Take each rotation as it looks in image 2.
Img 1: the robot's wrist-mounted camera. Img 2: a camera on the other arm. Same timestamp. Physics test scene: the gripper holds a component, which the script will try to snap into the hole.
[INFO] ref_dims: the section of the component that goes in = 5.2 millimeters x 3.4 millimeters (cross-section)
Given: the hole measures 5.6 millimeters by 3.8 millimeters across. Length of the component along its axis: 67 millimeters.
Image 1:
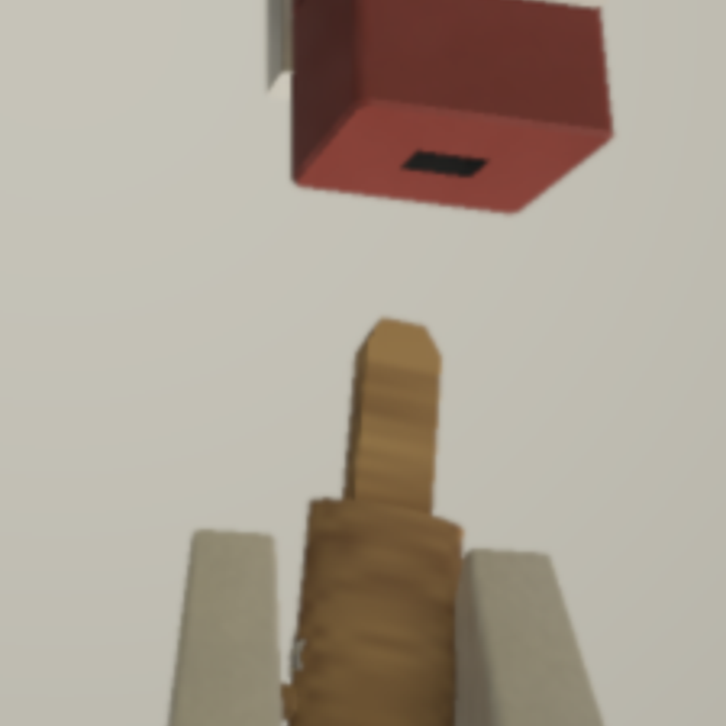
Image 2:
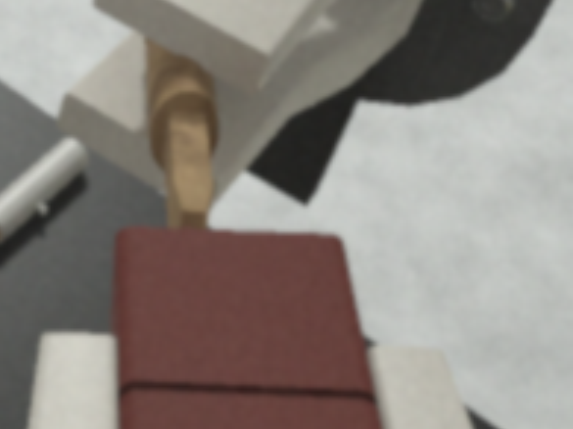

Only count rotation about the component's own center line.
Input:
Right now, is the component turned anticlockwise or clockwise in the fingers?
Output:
Anticlockwise
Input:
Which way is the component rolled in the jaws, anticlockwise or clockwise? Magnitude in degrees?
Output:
Anticlockwise, 9°
